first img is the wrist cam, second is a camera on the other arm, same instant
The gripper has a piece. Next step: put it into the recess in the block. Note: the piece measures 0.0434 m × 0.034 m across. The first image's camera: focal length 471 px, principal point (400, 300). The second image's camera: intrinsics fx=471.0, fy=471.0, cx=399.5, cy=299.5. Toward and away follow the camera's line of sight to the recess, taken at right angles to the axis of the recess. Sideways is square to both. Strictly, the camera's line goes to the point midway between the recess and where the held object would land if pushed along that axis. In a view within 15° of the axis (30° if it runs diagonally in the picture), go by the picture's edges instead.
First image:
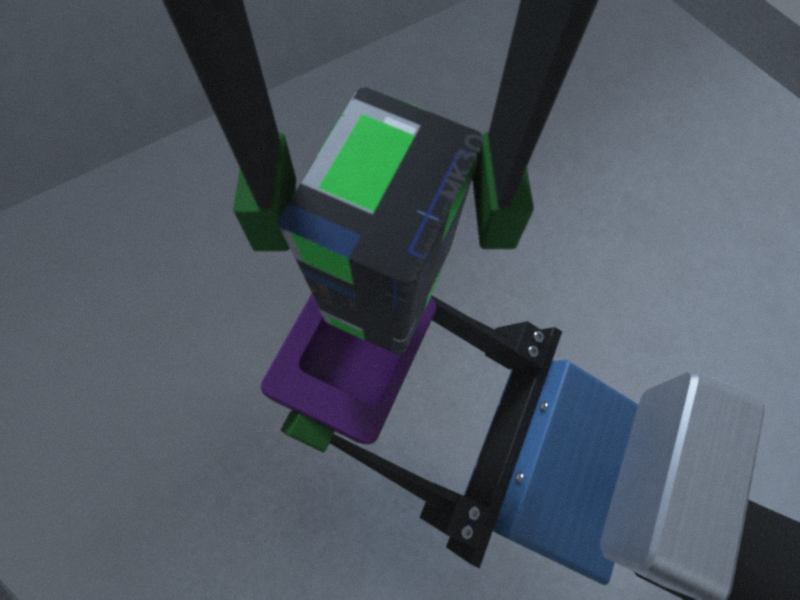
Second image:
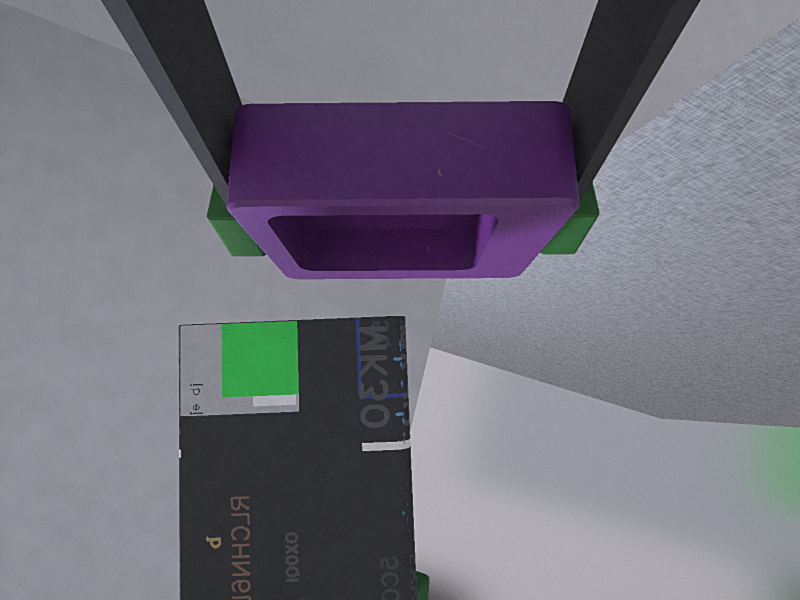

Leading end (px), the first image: (386, 289)
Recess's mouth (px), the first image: (362, 337)
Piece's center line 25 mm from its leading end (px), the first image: (385, 265)
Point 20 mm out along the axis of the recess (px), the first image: (367, 327)
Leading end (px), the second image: (307, 323)
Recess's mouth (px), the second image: (385, 247)
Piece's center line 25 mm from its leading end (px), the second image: (310, 437)
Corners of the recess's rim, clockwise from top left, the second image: (262, 215), (502, 214), (474, 270), (302, 271)
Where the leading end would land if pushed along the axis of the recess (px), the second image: (310, 248)
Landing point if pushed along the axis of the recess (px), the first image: (380, 301)
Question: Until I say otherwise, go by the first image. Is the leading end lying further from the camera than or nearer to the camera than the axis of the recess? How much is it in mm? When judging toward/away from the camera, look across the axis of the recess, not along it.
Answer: 17.4 mm further
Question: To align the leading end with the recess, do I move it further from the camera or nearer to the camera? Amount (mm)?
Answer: 17.4 mm nearer
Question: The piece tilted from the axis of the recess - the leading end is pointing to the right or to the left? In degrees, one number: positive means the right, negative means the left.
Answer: +8.7
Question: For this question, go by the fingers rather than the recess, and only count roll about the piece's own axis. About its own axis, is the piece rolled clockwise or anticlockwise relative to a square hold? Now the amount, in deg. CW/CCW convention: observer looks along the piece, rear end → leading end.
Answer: 26.0 degrees clockwise
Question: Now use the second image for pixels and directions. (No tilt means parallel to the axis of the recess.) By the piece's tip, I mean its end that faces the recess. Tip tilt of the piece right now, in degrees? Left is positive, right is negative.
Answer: +3.1°
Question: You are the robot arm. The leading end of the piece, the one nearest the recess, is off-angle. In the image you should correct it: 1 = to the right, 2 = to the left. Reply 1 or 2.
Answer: 1
